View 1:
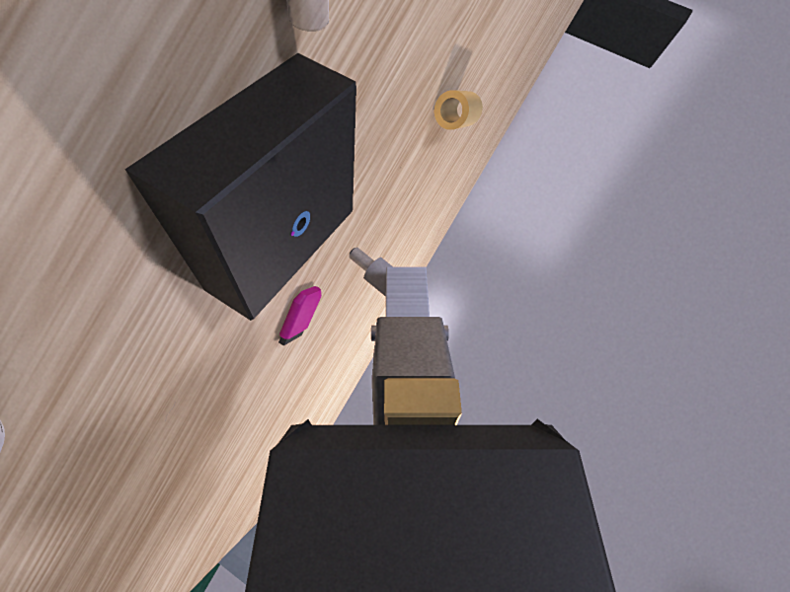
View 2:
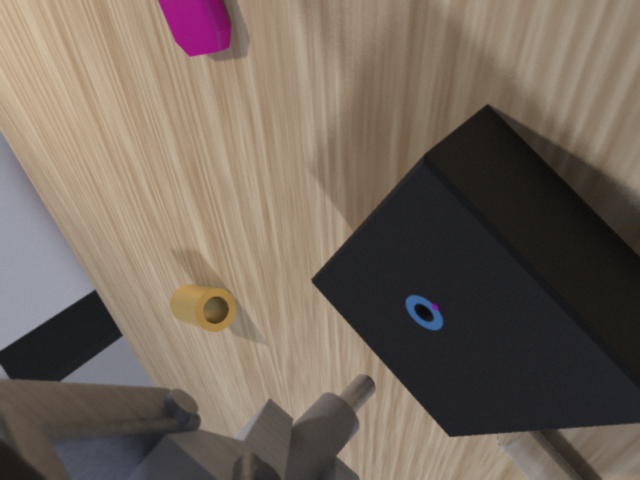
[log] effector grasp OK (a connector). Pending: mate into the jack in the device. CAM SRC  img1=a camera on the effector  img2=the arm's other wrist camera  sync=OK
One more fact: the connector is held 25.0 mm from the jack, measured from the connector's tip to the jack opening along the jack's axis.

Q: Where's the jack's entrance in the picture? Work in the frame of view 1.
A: (301, 224)
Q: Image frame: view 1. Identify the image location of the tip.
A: (352, 251)
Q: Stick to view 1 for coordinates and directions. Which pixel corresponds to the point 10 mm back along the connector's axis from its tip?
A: (371, 266)
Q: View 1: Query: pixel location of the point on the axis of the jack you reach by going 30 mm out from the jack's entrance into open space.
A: (362, 259)
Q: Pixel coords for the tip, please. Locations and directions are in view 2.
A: (368, 381)
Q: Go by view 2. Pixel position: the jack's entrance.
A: (423, 312)
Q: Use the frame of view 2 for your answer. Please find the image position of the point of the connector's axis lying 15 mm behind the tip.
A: (328, 424)
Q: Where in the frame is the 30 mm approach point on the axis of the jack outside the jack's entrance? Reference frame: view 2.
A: (351, 392)
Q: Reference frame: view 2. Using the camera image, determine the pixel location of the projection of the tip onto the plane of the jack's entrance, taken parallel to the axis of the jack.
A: (426, 316)
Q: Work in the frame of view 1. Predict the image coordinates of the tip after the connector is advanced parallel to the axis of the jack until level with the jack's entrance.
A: (301, 222)
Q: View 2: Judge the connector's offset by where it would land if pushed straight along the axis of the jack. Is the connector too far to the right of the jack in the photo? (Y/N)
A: Y
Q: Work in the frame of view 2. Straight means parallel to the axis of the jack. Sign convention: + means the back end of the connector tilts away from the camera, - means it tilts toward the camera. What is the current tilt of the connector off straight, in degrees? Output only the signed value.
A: -8.7
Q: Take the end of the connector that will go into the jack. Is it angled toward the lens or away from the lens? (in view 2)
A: Away from the lens
